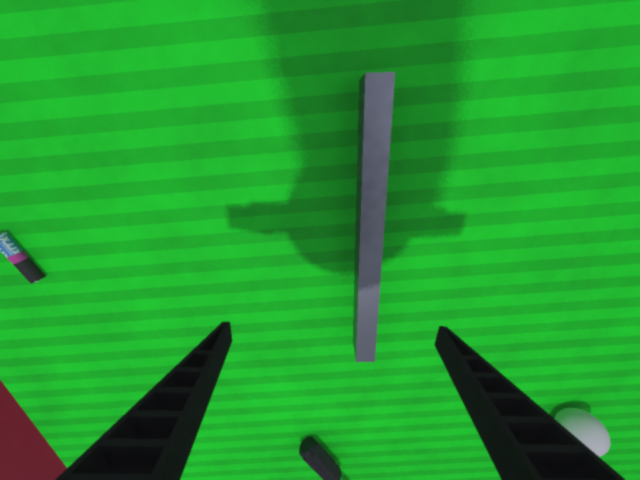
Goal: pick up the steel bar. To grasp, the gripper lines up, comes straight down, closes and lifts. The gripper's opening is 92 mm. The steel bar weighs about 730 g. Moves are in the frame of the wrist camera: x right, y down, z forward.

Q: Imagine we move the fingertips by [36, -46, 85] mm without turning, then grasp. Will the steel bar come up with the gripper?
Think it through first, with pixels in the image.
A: Open fingertips: [315, 232] and [436, 235]
Their height above the table: 12 mm
Way in: clear.
The fingers overlap it by 13 mm from their tips.
Width at the pads: 16 mm
Once gripped, the pads press on it head-on.
Weight: about 730 g
Center of mass: [368, 242], 7 mm horizontally from the middle of where it's gripped
The pads can hold that.
Answer: Yes.

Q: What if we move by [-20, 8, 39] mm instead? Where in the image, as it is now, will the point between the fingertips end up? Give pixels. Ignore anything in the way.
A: [297, 323]

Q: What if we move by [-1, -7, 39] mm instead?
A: [329, 299]
